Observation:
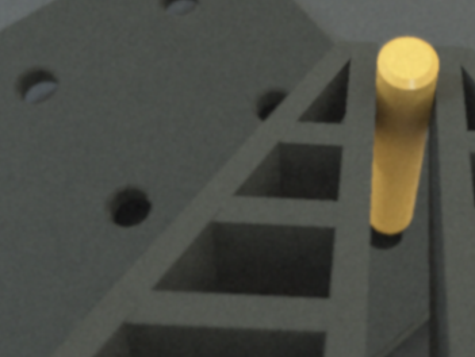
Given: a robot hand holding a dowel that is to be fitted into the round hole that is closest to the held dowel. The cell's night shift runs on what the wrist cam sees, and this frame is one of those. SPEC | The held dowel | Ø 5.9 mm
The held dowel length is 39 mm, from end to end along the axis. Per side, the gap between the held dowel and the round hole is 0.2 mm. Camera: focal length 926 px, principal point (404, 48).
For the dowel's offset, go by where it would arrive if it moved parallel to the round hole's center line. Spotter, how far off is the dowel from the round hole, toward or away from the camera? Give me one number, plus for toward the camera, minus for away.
+5.2 mm
